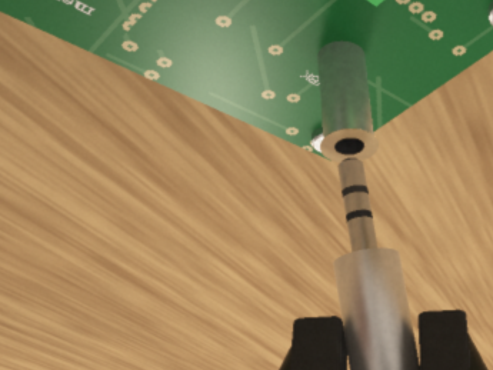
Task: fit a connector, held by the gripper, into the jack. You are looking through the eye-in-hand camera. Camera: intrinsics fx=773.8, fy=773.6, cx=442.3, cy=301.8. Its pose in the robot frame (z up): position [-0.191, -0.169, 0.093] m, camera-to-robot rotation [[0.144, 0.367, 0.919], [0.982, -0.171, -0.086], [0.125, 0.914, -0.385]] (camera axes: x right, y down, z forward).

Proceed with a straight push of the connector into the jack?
No. Swing the connector's rear end 4 degrees left and 9 degrees toward the camera, pivoting on its tip. Shift the connector 1 mm toward the camera. Then push it straight in.
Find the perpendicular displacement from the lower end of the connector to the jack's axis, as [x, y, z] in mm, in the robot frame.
[-1.2, 0.4, 0.0]
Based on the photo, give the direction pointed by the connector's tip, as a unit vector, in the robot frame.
[-0.17, -0.04, -0.98]
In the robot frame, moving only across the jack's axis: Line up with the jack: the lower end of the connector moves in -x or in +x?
-x
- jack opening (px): [349, 146]
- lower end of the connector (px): [349, 161]
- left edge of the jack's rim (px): [334, 147]
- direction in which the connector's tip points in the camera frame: [-0.18, -0.96, 0.22]
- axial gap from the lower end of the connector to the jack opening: 2 mm
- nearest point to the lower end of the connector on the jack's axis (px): [350, 156]
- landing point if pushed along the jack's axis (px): [348, 151]
